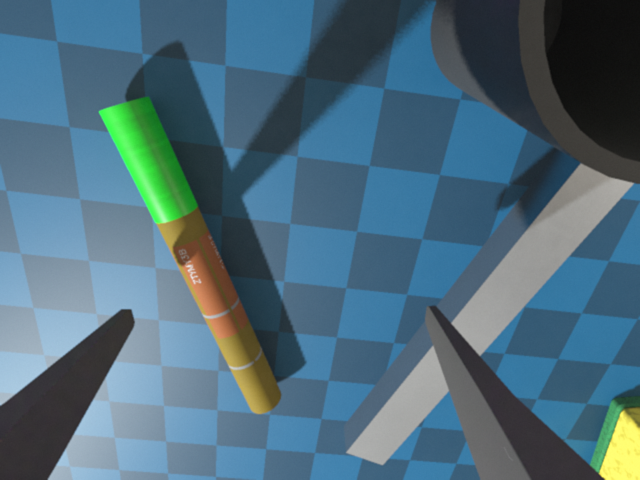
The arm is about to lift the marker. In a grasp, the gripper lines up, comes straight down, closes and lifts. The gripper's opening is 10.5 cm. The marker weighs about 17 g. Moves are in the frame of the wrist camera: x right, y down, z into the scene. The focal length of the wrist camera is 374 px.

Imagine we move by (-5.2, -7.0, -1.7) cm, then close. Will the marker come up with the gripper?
No

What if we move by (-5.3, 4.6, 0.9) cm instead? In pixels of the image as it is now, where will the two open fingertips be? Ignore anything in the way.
(6, 432) and (282, 428)
